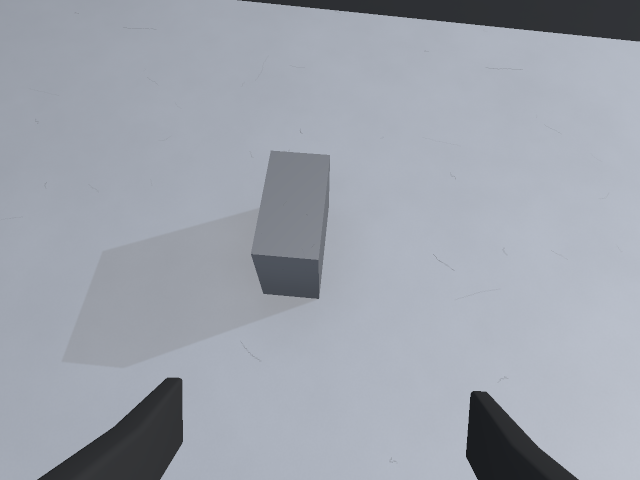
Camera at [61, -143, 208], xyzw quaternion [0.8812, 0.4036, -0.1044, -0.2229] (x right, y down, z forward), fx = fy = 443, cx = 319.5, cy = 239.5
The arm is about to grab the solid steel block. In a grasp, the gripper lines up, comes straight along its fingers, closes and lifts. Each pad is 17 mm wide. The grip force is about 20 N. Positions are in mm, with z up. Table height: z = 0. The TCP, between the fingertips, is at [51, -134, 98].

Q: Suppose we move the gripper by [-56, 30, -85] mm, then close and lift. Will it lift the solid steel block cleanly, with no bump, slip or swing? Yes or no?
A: No

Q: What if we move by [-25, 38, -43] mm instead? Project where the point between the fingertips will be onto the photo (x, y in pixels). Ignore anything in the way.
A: [356, 305]

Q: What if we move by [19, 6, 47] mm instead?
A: [459, 462]
